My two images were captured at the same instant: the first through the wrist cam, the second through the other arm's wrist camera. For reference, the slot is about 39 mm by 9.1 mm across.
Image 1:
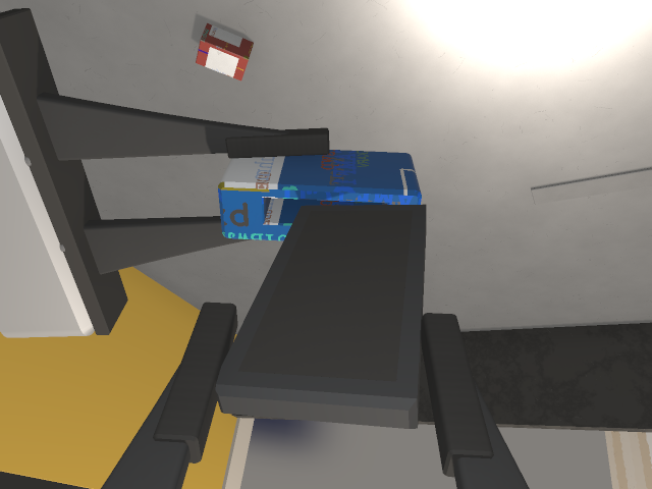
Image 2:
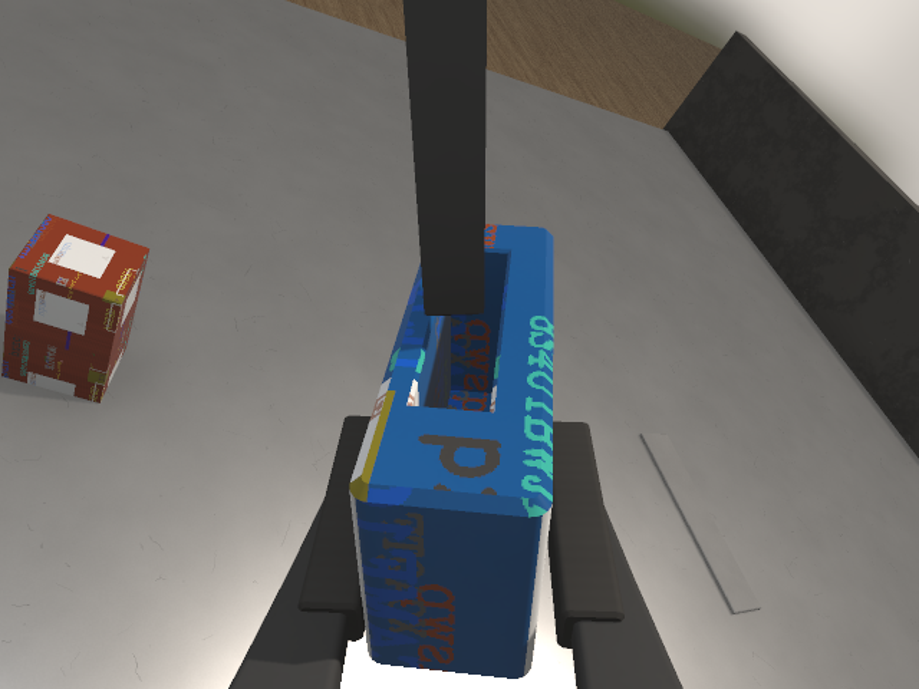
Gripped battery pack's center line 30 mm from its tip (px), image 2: (445, 27)

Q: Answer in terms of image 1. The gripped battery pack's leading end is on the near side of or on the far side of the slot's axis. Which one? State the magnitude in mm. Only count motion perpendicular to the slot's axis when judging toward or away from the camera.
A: Near side, 3.3 mm

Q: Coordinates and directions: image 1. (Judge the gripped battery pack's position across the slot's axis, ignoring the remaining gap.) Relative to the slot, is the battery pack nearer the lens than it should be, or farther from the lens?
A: Nearer
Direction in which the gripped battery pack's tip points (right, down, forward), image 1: [0.19, -0.52, 0.83]
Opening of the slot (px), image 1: (324, 213)

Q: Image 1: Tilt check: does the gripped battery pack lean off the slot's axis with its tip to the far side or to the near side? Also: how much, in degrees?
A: Far side, 1°

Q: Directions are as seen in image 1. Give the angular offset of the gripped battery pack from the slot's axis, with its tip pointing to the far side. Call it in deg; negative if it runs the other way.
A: 1
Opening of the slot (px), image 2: (467, 314)
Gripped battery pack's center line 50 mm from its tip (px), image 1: (335, 319)

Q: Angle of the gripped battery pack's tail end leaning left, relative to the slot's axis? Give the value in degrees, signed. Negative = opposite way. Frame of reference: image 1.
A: 9

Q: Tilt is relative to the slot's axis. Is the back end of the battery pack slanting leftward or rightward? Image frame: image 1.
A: It slants leftward.
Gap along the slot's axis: 5.6 mm
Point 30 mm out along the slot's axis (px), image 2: (472, 92)
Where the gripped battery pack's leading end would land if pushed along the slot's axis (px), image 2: (451, 270)
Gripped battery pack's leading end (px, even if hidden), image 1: (363, 214)

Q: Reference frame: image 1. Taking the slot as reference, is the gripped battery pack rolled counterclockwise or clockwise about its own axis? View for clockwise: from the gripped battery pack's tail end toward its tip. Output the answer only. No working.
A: Counterclockwise

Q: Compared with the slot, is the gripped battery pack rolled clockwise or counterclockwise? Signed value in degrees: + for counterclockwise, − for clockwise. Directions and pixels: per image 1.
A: 8
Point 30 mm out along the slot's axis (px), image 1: (320, 268)
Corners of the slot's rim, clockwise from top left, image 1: (263, 198), (387, 203), (385, 228), (264, 223)
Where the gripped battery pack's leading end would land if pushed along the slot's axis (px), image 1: (363, 205)

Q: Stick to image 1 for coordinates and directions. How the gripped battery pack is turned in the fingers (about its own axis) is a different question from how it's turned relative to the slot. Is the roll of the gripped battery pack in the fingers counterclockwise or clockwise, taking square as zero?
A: Counterclockwise
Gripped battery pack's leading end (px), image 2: (451, 237)
